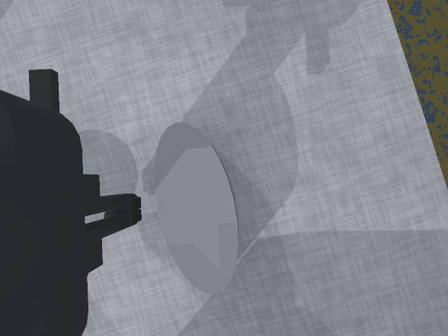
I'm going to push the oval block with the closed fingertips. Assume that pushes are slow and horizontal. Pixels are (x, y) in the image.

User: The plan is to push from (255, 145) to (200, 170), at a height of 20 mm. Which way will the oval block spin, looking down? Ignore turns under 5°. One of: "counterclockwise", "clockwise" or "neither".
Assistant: counterclockwise
